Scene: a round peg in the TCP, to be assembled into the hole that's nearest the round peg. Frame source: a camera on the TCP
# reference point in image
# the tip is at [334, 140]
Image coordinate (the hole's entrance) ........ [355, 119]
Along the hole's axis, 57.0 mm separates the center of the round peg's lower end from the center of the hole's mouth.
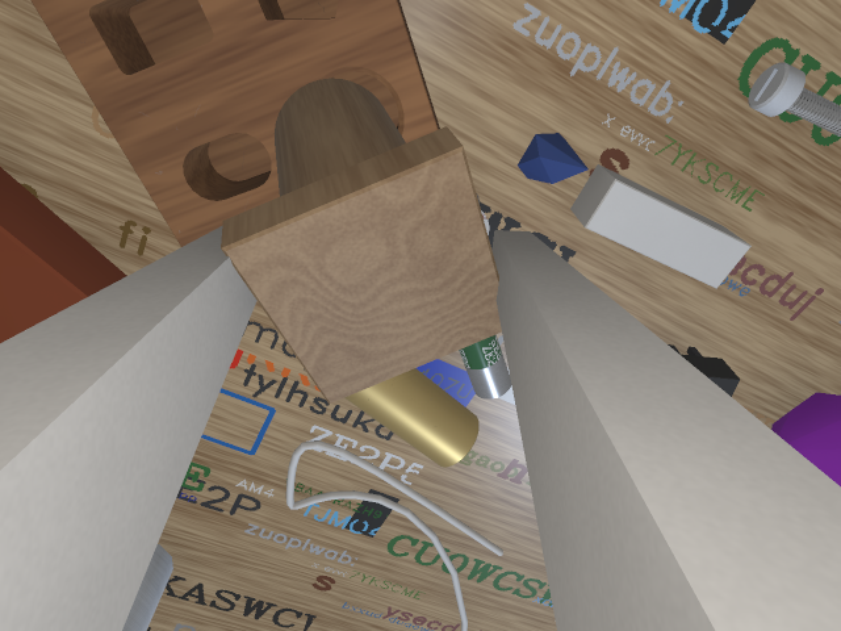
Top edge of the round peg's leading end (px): [330, 78]
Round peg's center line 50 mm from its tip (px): [364, 227]
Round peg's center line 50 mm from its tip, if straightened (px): [299, 195]
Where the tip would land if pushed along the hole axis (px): [355, 107]
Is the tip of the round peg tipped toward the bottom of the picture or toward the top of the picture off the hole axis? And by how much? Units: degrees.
Up, 8°
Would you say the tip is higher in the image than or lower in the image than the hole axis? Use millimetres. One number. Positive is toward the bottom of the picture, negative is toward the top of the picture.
-4.3
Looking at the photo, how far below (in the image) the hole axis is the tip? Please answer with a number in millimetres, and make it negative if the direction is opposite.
-4.3
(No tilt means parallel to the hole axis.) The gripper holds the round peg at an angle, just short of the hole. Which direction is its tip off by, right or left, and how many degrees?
Left, 14 degrees
